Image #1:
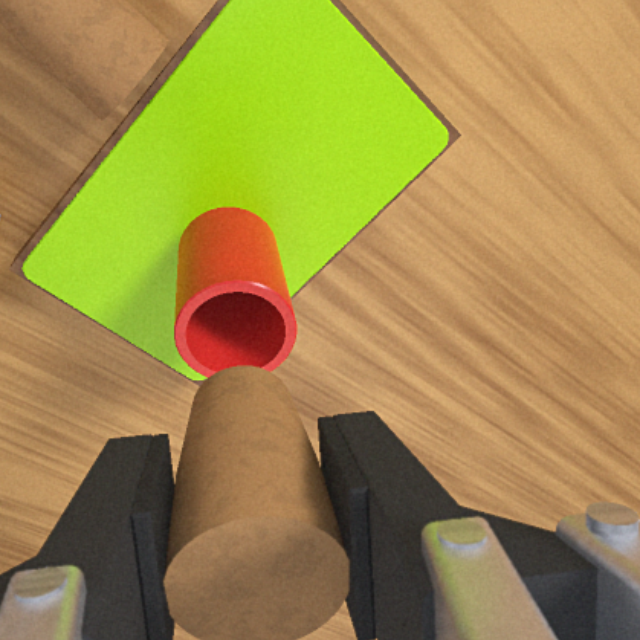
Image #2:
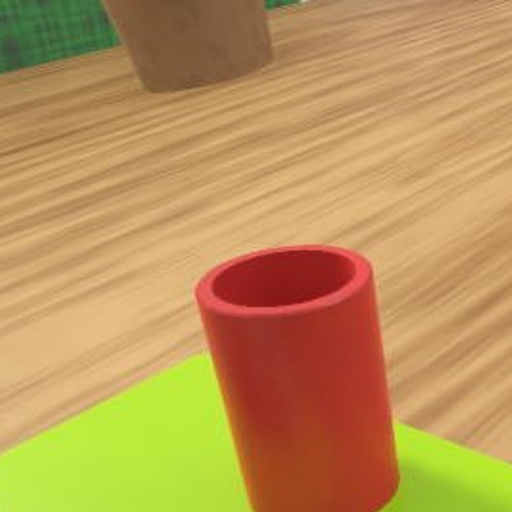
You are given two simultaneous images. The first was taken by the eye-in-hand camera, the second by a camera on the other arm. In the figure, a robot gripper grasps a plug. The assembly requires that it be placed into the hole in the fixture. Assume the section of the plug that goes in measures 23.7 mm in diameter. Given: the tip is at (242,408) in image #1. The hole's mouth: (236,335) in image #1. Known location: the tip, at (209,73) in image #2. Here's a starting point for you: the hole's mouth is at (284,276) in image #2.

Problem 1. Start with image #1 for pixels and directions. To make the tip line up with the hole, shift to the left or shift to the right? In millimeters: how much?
right, 0.2 mm
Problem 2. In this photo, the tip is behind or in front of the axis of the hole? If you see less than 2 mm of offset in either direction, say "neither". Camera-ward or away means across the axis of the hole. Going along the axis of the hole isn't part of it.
in front
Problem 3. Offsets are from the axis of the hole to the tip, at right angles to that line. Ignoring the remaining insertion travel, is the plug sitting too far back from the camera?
No.
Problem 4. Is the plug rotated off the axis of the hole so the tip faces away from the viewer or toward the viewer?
away
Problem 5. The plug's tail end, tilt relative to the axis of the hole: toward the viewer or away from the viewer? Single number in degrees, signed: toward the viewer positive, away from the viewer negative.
+6
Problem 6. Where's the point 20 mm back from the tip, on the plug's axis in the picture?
(248,479)
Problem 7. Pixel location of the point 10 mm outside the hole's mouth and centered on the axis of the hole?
(238,359)
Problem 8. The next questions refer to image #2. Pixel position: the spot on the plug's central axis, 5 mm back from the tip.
(197,36)
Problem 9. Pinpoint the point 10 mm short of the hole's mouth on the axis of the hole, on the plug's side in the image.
(273,218)
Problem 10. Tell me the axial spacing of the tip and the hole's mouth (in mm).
32.3 mm
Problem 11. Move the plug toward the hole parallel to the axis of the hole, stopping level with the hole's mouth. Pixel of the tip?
(254,280)
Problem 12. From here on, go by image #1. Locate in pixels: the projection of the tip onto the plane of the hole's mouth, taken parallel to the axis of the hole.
(233,317)
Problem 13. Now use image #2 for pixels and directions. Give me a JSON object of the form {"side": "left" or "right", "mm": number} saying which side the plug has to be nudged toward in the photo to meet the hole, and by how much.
{"side": "right", "mm": 5.0}
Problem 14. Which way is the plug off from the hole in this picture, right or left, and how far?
Left, 5.0 mm
